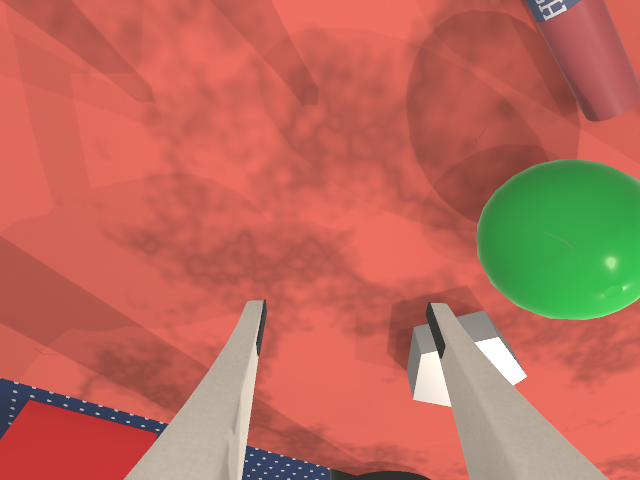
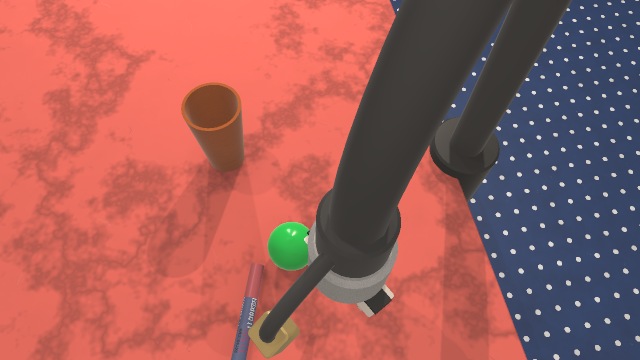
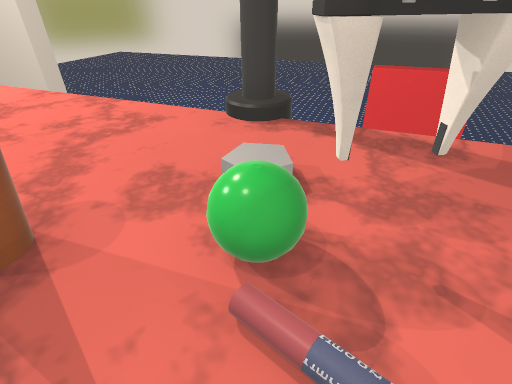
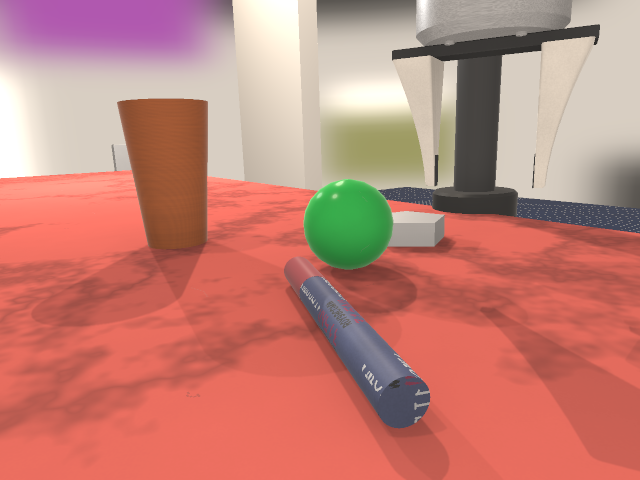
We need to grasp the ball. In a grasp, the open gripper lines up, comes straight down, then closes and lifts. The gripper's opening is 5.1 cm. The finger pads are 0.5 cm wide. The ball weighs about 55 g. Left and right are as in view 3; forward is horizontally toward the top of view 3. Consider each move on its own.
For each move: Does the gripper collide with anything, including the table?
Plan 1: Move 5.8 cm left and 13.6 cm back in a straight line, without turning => No
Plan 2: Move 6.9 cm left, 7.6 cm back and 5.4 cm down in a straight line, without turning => Yes
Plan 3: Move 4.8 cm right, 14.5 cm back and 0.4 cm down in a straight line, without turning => No
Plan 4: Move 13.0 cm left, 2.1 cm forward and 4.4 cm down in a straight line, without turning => Yes
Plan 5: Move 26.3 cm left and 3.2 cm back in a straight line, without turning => Yes
